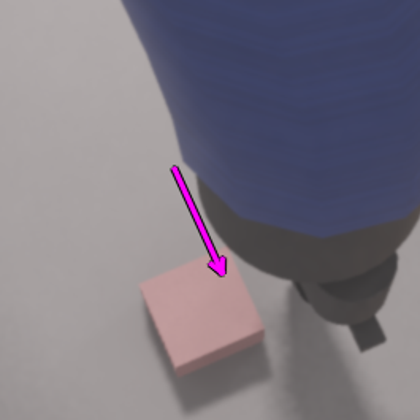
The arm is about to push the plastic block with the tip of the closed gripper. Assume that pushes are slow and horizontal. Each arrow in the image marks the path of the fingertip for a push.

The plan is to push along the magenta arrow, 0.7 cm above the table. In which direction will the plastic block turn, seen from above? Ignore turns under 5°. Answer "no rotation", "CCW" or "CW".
CW
